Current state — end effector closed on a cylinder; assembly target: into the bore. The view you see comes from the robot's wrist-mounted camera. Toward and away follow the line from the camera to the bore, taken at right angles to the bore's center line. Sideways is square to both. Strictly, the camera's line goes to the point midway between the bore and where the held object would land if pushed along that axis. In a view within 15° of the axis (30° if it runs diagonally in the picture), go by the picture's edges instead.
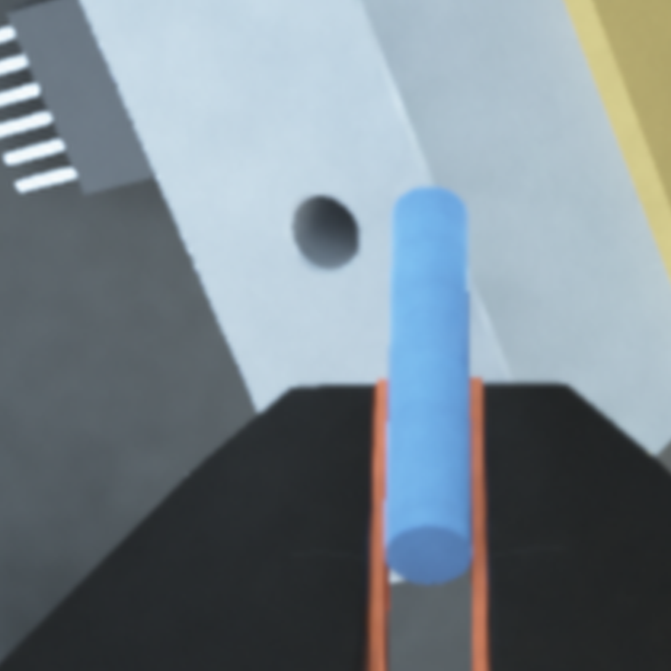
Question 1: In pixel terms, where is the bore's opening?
(323, 234)
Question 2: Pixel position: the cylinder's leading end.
(429, 215)
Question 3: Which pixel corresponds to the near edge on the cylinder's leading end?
(458, 196)
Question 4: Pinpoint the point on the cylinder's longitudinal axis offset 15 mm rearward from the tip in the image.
(429, 393)
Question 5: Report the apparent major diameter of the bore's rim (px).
78
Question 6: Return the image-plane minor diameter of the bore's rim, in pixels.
65
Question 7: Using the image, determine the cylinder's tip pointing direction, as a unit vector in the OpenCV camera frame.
[-0.04, -0.74, 0.67]
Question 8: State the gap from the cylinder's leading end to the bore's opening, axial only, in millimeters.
3.1
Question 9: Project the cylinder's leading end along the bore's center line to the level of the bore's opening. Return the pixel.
(451, 202)
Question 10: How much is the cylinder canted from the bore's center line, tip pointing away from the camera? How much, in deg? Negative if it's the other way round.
7
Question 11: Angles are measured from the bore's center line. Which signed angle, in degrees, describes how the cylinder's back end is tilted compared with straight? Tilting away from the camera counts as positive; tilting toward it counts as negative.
-7°
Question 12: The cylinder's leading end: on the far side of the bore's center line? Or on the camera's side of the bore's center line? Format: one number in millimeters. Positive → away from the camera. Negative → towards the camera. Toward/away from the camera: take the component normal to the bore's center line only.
-9.0
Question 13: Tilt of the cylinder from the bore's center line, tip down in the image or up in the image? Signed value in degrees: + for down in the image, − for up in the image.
-33
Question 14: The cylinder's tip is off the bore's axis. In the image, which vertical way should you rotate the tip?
Down
